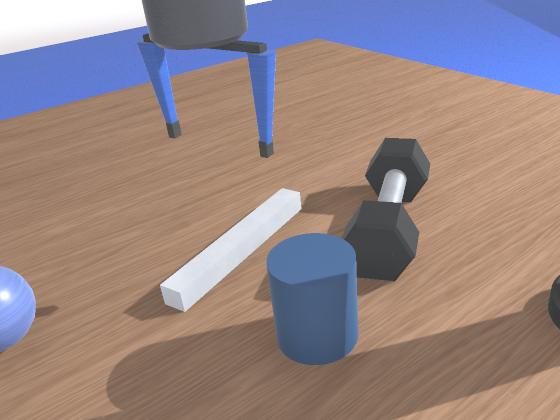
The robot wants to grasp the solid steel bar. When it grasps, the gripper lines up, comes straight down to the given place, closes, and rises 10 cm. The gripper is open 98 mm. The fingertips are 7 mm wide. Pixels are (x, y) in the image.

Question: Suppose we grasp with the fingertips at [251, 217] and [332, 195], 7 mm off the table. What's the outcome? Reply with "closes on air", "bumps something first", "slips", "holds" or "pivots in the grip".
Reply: slips
